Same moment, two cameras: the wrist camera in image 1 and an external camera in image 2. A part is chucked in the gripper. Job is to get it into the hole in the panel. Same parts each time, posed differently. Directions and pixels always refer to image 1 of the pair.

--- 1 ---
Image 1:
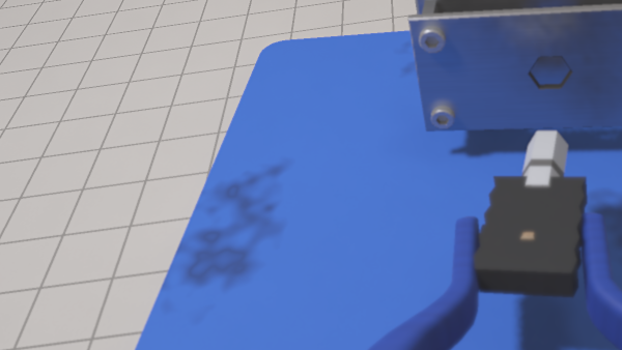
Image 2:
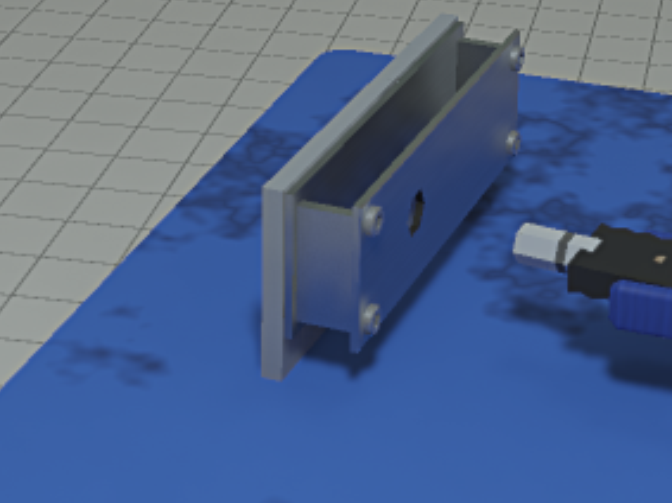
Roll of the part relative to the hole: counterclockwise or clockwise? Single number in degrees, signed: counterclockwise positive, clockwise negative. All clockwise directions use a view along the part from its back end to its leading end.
+4
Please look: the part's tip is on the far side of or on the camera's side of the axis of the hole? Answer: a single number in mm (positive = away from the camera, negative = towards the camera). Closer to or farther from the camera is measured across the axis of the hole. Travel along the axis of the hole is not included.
+2.2
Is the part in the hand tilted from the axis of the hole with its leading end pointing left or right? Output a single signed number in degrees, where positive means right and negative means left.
+7
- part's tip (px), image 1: (548, 144)

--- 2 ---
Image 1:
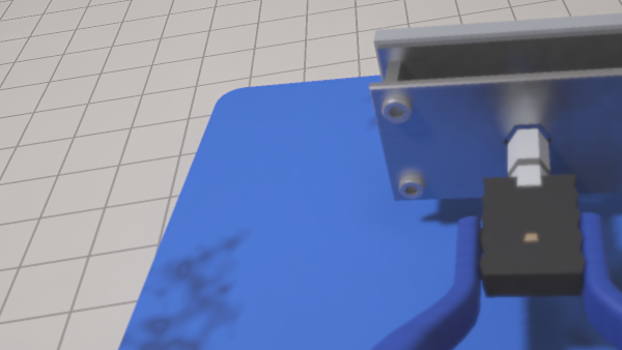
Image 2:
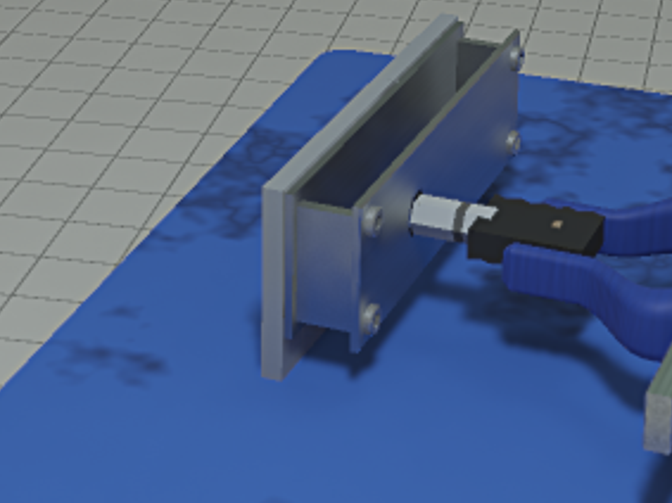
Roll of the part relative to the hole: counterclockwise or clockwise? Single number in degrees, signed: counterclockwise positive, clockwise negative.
0
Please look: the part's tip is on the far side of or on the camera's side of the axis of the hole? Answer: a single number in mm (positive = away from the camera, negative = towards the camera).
+0.3
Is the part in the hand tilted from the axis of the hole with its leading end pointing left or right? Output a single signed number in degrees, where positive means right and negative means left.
0
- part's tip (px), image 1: (528, 142)
